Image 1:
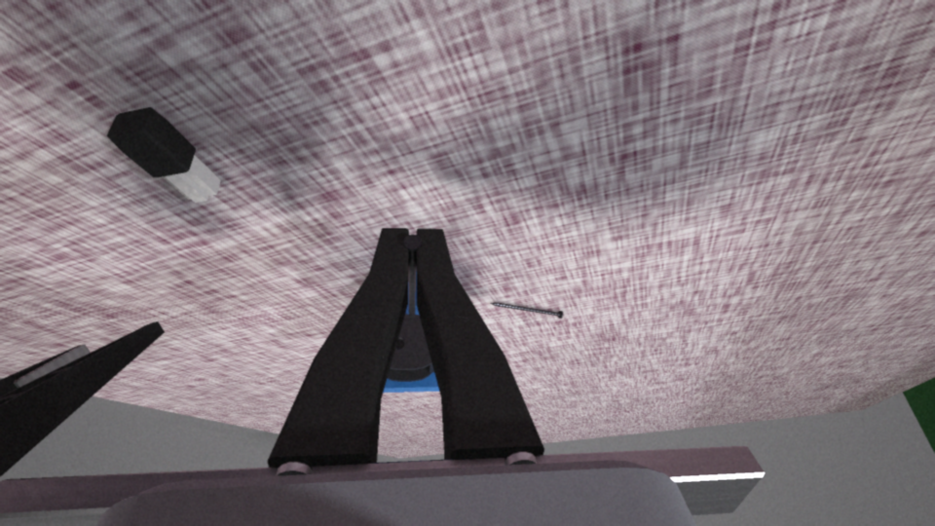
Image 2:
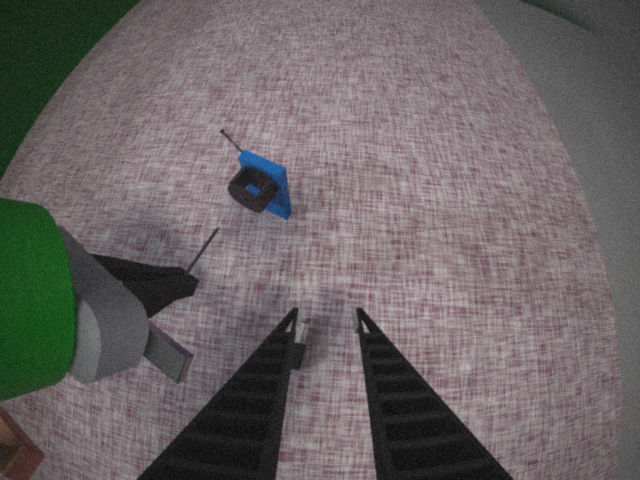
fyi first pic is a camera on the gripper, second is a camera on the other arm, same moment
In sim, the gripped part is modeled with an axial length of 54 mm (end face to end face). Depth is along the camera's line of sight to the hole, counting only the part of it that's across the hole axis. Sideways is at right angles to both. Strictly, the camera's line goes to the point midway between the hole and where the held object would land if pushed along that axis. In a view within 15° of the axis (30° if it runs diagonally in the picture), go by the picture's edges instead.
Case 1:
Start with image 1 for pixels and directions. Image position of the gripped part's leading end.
(411, 319)
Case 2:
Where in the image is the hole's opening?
(398, 343)
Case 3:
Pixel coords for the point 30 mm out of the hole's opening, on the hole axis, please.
(397, 316)
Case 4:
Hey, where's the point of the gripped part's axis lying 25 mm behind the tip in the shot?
(412, 289)
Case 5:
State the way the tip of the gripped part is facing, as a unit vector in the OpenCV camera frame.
[-0.11, 0.52, 0.85]
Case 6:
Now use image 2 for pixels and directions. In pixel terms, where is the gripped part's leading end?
(219, 226)
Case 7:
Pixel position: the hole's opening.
(248, 200)
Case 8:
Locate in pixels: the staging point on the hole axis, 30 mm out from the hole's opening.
(222, 233)
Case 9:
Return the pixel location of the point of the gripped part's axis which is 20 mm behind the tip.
(202, 250)
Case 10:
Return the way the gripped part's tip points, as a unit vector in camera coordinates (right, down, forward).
[0.49, -0.80, 0.35]
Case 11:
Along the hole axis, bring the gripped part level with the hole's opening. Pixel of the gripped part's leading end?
(241, 197)
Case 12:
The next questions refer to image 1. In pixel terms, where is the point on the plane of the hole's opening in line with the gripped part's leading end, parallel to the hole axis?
(411, 343)
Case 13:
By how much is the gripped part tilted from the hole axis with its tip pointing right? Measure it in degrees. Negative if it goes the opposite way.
0
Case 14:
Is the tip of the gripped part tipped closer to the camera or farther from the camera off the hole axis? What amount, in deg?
2° closer
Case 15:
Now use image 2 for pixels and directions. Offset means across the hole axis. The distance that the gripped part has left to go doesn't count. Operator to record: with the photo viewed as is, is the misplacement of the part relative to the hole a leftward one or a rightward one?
Leftward
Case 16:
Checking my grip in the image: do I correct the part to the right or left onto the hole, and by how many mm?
Right, 5 mm
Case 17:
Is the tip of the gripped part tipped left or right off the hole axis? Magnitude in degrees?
1° left
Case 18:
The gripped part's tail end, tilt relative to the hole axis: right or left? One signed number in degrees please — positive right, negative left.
1
